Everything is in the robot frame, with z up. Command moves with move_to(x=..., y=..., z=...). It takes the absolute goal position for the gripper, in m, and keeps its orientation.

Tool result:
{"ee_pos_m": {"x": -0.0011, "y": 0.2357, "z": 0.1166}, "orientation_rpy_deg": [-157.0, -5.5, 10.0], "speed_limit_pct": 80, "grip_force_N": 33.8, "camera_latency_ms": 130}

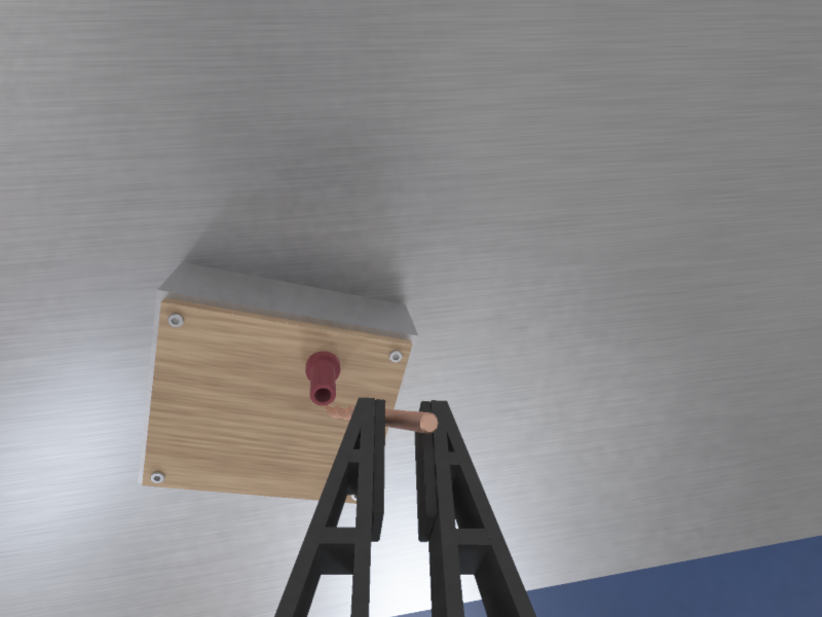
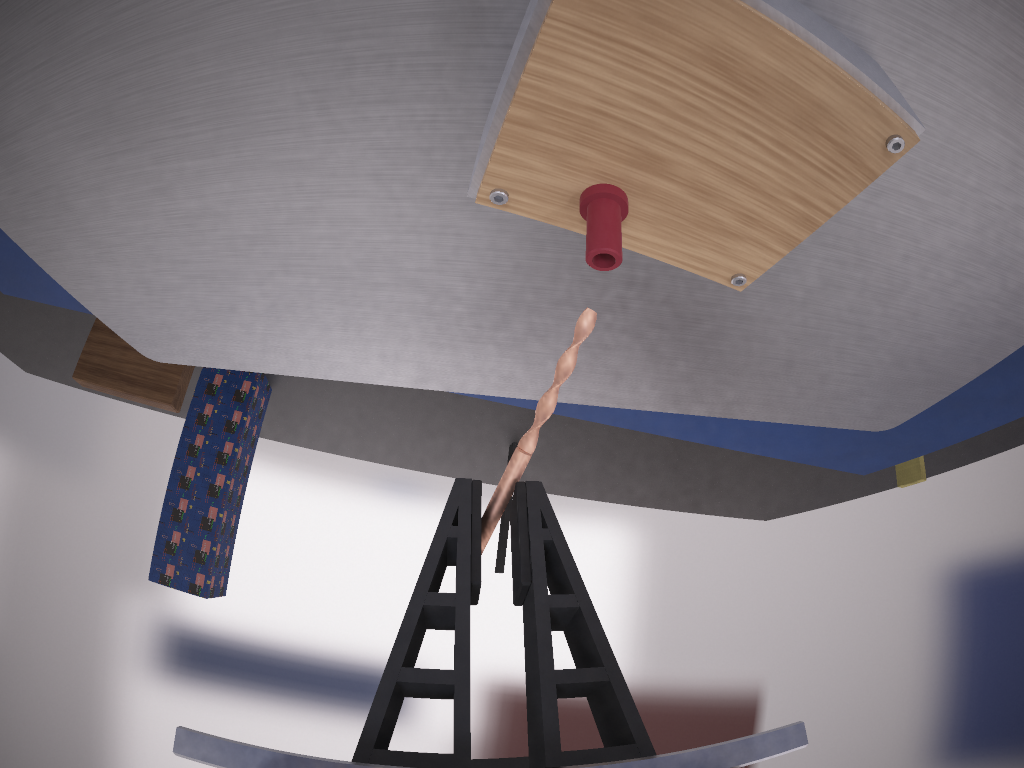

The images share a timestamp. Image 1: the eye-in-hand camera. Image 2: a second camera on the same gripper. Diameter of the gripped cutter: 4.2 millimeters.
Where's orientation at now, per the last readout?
[-157.0, -5.5, 10.0]
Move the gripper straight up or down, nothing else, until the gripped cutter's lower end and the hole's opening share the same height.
move_to(x=-0.0011, y=0.2357, z=0.1033)
